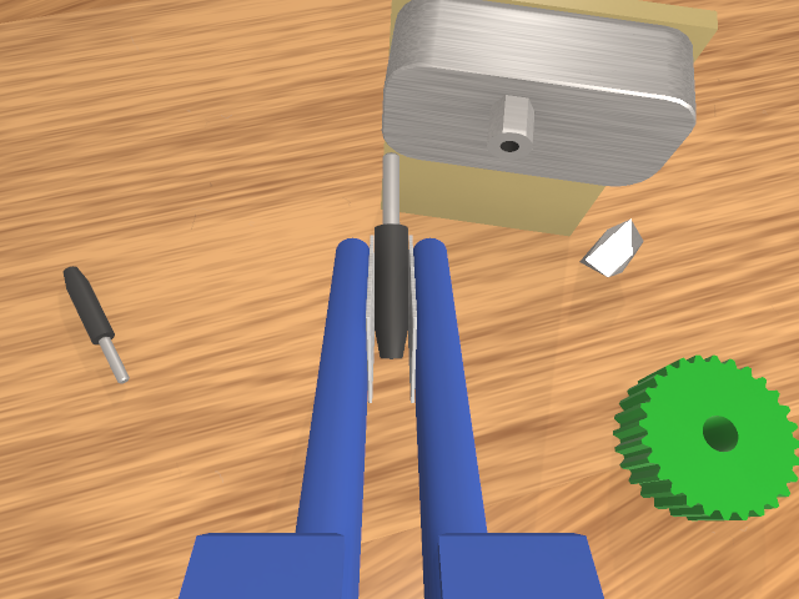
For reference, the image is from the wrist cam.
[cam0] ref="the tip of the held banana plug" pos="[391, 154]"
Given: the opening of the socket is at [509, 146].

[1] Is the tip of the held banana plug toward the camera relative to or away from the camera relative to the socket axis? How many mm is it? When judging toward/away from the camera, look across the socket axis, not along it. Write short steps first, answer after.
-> Tip at [391, 154], socket at [509, 146]
Gap along the axis ≈ 2.9 mm
Pushed straight in, it lands at [392, 144]
Its miss has a component of 10.1 px away from the camera
Scale that way ≈ 2.55 px/mm
Offset = 10.1 / 2.55 = 4.0 mm
Answer: away, 4.0 mm

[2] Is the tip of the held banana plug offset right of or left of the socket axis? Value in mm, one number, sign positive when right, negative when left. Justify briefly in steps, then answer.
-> Tip at [391, 154], socket at [509, 146]
Gap along the axis ≈ 2.9 mm
Pushed straight in, it lands at [392, 144]
Its miss has a component of 116.1 px left
Scale that way ≈ 4.24 px/mm
Offset = 116.1 / 4.24 = 27.4 mm
Answer: -27.4

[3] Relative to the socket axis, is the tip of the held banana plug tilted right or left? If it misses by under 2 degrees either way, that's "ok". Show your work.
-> Tip at [391, 154]
30 mm back along its center line: [391, 278]
If it were straight, that would be at [372, 268]
The difference has a component of 16.9 px right
At about 4.39 px/mm, that's 16.9 / 4.39 = 3.8 mm
Its back end leans asin(3.8 / 30) = 7° that way, so its tip points left
Answer: left

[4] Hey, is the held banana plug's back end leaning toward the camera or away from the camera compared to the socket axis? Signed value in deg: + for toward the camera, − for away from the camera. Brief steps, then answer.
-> If it were straight, the held banana plug would be seen about 56° from end-on
It's seen about 69° from end-on
Its back end leans 69 - 56 = 13° away from the camera, so its tip points toward the camera
Answer: -13
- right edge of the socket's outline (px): [519, 147]
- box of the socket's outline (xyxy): [500, 140, 519, 152]
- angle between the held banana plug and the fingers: 47 degrees
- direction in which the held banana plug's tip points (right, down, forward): [0.00, -0.99, 0.13]
